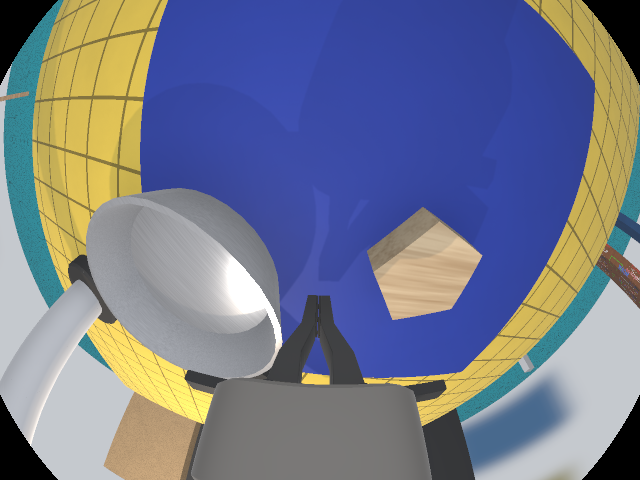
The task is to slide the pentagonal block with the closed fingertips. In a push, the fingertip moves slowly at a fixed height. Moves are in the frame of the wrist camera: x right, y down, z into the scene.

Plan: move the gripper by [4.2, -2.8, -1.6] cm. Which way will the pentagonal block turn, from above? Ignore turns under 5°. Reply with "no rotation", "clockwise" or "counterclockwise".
clockwise
